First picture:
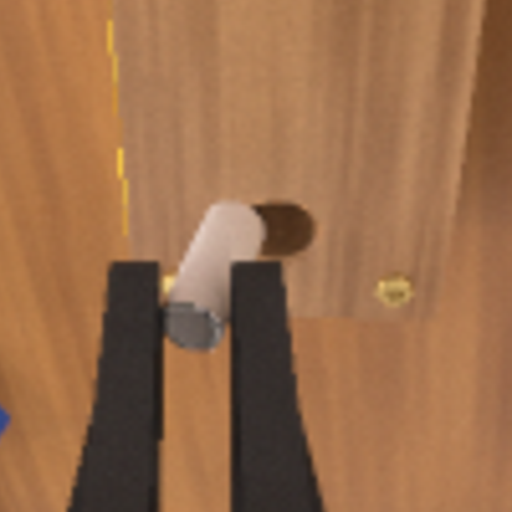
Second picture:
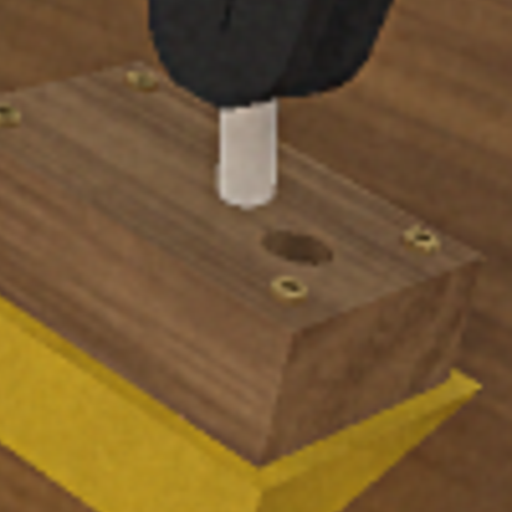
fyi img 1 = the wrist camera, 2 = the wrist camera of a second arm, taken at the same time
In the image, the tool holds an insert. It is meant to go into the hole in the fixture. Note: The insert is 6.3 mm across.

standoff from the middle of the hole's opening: 5.1 mm
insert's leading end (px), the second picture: (246, 190)
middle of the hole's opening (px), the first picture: (277, 234)
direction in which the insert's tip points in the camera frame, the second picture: [-0.05, 0.90, 0.44]
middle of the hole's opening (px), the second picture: (298, 243)
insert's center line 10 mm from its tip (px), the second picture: (248, 114)
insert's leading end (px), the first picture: (234, 226)
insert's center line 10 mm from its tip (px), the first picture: (206, 290)
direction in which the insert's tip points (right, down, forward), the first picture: [0.29, -0.60, 0.74]
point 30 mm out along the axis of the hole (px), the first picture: (272, 458)

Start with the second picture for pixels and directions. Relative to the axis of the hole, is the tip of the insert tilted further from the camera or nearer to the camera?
further

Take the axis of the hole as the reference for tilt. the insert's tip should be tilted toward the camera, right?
yes

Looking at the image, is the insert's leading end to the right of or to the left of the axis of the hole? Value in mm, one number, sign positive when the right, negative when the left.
-7.1
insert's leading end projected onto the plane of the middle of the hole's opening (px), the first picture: (236, 194)
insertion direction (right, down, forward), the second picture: [-0.23, 0.93, 0.29]
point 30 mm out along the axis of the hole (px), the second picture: (359, 1)

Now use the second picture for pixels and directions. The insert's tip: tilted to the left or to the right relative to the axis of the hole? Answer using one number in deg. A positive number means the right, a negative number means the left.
10
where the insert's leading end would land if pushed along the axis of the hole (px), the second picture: (236, 230)

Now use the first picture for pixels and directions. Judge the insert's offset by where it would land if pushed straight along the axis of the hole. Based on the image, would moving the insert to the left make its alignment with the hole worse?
Yes

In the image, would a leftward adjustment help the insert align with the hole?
No
